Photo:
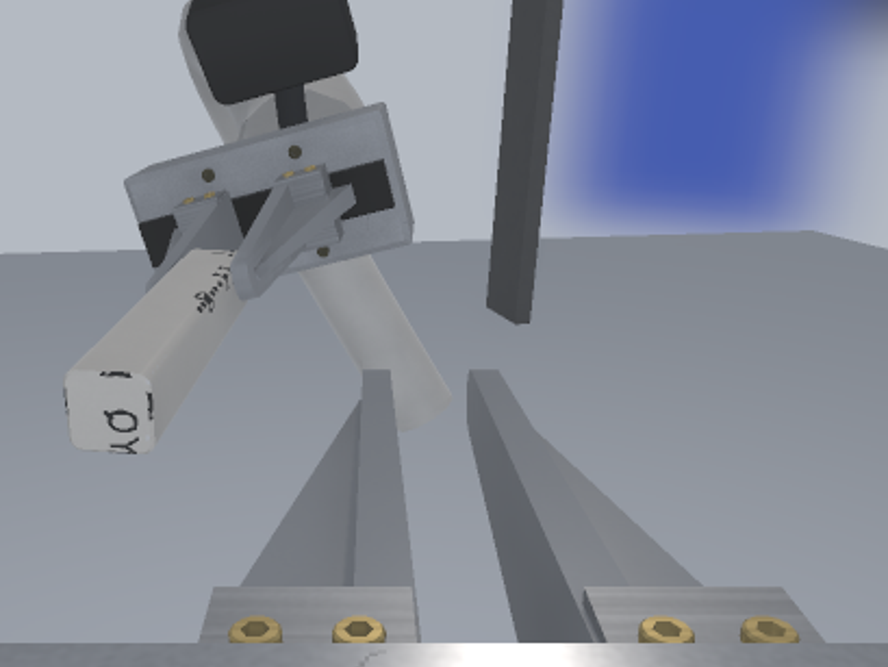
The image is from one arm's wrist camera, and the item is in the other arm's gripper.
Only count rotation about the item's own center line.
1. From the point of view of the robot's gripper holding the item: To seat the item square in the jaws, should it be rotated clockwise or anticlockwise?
Clockwise

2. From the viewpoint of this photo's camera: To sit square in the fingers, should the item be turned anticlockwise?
Yes

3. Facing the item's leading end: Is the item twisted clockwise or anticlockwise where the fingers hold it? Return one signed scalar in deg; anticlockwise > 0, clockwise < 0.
-16.7
